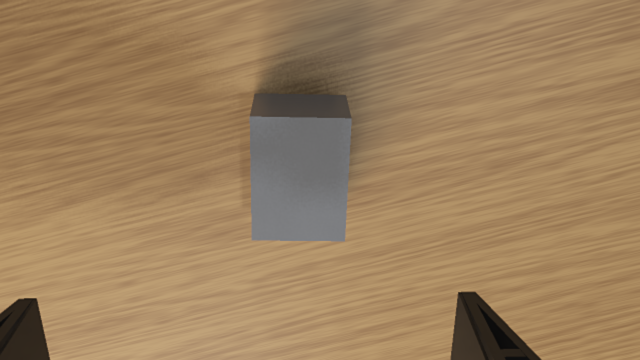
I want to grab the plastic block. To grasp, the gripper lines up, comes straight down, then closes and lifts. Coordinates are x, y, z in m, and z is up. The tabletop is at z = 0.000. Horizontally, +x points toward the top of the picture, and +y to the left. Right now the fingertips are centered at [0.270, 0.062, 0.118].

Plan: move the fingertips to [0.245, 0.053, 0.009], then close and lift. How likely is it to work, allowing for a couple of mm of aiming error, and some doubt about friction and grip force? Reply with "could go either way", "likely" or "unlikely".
likely

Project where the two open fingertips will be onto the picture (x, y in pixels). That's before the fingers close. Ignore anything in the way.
[187, 200] and [406, 198]

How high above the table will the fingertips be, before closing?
0.009 m

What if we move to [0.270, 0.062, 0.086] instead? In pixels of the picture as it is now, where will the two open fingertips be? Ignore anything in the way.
[91, 252] and [425, 248]

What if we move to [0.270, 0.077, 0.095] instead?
[13, 274] and [368, 269]
